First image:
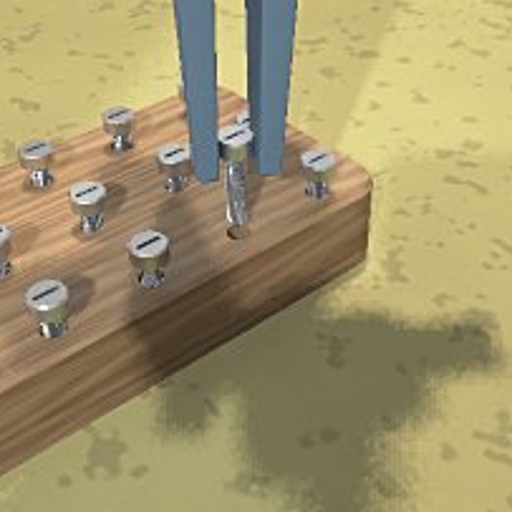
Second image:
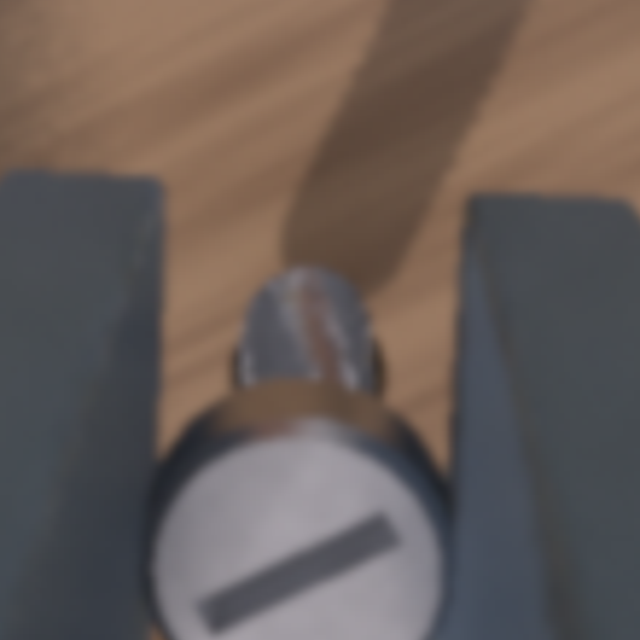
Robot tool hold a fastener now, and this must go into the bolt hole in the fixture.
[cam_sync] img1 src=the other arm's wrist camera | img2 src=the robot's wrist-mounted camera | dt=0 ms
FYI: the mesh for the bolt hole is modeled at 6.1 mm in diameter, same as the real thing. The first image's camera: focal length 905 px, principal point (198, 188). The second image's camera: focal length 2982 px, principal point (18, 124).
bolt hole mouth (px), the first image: (238, 232)
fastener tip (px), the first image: (236, 219)
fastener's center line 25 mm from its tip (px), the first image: (235, 135)
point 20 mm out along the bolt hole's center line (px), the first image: (237, 166)
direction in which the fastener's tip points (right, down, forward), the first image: [0.04, 0.82, 0.58]
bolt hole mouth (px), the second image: (308, 376)
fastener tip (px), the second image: (307, 326)
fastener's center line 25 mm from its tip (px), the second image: (297, 572)
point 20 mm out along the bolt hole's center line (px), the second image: (299, 566)
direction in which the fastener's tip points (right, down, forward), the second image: [0.11, -0.23, 0.97]
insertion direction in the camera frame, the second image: [0.11, -0.23, 0.97]
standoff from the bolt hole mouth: 2.0 mm
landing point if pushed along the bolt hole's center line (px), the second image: (308, 311)
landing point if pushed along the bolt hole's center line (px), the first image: (237, 226)
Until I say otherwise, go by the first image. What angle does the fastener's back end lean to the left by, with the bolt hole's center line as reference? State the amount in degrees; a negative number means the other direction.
0
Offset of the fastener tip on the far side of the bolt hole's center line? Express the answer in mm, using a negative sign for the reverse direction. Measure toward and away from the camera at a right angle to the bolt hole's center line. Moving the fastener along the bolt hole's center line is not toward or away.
+2.6
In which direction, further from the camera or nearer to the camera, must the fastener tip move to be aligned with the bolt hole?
nearer
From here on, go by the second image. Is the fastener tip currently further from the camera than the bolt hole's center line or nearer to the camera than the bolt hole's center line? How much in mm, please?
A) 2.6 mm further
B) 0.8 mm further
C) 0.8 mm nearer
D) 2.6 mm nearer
D
